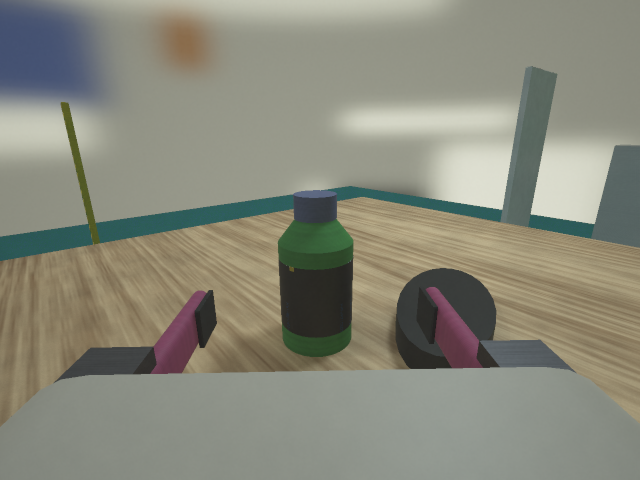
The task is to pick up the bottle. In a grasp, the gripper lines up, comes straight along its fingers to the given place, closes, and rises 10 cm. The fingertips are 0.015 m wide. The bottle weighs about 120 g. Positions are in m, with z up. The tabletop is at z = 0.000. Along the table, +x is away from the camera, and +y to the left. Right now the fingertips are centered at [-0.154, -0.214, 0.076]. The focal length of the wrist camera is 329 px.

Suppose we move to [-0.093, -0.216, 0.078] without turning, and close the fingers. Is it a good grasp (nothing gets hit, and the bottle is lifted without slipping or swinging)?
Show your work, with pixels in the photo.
Open fingertips: [249, 249] and [390, 247]
Their height above the table: 0.078 m
Way in: clear.
Between the pads: nothing. They close 0.005 m short of it.
Answer: No
